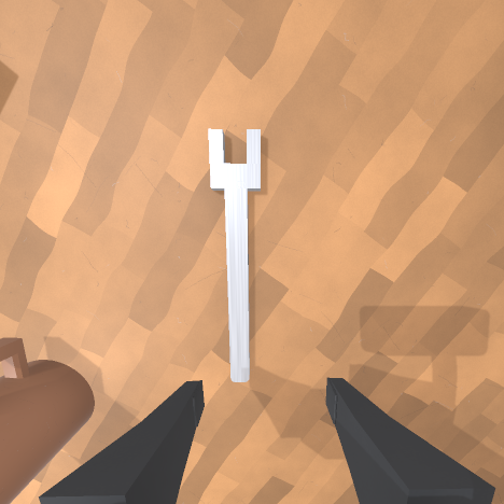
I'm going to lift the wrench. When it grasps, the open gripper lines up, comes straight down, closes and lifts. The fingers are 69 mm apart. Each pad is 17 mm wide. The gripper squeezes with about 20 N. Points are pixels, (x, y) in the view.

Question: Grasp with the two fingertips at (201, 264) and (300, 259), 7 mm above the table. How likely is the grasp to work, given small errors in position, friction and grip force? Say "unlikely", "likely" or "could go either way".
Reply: could go either way
